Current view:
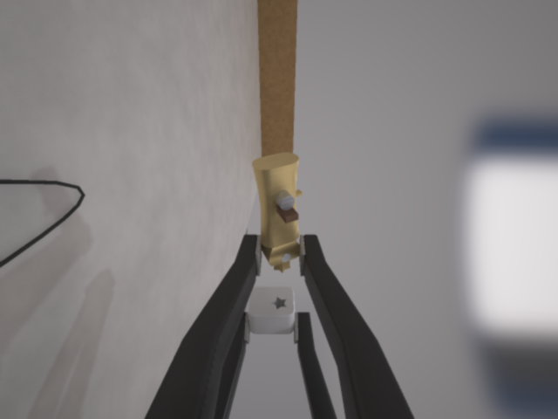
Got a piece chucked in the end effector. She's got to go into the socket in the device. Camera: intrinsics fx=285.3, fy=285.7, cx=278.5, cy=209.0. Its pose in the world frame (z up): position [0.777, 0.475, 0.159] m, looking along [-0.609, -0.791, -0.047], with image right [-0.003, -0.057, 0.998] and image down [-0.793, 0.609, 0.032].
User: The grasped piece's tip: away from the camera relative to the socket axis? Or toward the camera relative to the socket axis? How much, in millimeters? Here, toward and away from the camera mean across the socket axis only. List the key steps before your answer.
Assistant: Tip at [281, 267], socket at [279, 303]
Gap along the axis ≈ 25.8 mm
Pushed straight in, it lands at [281, 300]
Its miss has a component of 2.8 px away from the camera
Scale that way ≈ 1.35 px/mm
Offset = 2.8 / 1.35 = 2.1 mm
Answer: away, 2.1 mm

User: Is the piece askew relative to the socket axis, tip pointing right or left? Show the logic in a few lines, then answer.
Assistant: Tip at [281, 267]
50 mm back along its center line: [277, 188]
If it were straight, that would be at [282, 183]
The difference has a component of 5.0 px left
At about 2.24 px/mm, that's 5.0 / 2.24 = 2.2 mm
Its tail end leans asin(2.2 / 50) = 3° that way, so its tip points right
Answer: right

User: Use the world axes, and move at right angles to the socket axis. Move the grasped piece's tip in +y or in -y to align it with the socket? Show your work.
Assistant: Move right ≈ -1.1 mm, along [0.00, -0.05, 1.00]
Move away from the camera ≈ -2.1 mm, along [-0.12, -0.99, -0.05]
y: -1.1 × -0.05 + -2.1 × -0.99 = 2.1 mm
Answer: +y

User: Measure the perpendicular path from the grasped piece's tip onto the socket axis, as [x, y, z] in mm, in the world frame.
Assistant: [0.2, 2.1, -1.0]

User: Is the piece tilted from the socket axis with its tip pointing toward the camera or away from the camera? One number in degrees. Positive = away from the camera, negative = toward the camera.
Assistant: 5

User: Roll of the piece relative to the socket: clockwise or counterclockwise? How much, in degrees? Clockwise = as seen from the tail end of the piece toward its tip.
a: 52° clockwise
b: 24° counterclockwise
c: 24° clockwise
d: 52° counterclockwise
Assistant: b

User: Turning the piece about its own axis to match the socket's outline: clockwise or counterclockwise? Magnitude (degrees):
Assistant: clockwise, 24°
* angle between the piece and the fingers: 85°
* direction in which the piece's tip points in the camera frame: [0.05, 0.81, 0.59]
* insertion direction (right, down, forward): [0.00, 0.86, 0.51]
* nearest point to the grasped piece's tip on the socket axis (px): [279, 269]
